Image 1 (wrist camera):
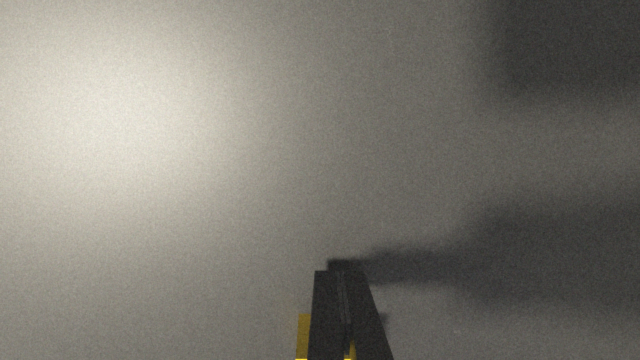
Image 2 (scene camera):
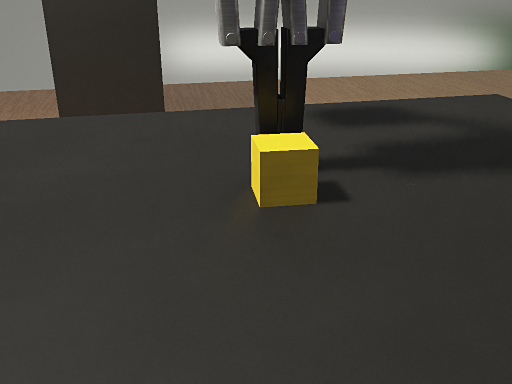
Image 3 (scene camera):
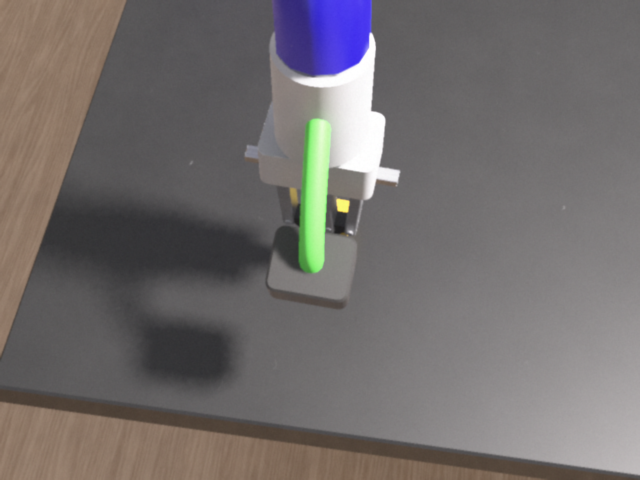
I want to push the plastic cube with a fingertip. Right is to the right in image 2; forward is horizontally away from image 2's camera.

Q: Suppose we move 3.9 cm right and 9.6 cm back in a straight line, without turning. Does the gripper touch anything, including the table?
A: Yes.
